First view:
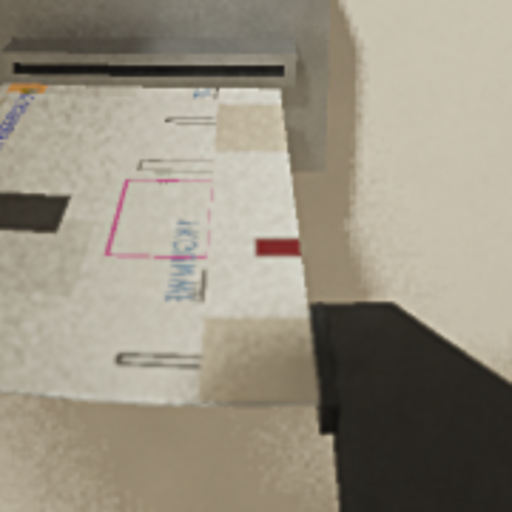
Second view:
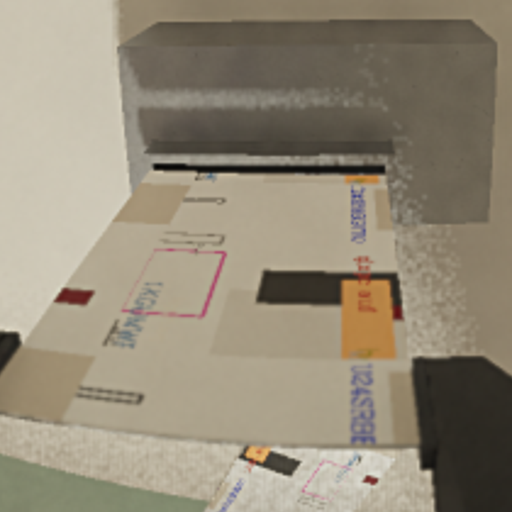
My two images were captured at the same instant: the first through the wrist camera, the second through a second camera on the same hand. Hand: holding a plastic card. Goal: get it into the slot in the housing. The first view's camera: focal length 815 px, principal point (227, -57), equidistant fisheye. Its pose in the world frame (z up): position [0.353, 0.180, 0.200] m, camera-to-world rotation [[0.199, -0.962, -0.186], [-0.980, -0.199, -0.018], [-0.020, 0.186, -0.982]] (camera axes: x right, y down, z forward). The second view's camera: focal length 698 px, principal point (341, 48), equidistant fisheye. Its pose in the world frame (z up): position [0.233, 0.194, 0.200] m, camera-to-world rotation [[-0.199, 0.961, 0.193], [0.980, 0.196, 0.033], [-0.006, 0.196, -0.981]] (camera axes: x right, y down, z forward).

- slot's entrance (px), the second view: (266, 169)
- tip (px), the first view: (139, 89)
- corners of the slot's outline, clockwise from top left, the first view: (12, 63), (284, 64), (284, 76), (13, 74)
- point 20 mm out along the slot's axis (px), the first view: (133, 108)
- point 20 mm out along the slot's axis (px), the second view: (256, 203)

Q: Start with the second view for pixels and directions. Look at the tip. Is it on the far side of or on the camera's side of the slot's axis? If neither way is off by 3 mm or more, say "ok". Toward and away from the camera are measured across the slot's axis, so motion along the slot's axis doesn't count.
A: ok
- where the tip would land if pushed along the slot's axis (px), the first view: (143, 76)
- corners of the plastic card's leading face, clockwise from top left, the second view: (155, 170), (379, 175), (379, 179), (155, 174)
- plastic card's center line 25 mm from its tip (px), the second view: (250, 223)
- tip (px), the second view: (265, 175)

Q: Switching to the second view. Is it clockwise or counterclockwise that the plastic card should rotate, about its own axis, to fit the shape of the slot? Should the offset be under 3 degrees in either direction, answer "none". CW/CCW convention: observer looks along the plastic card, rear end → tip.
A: none
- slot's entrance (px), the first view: (146, 70)
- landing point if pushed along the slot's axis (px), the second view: (268, 164)

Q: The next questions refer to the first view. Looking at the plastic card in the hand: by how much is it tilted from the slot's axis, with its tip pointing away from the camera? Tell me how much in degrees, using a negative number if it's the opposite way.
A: 0
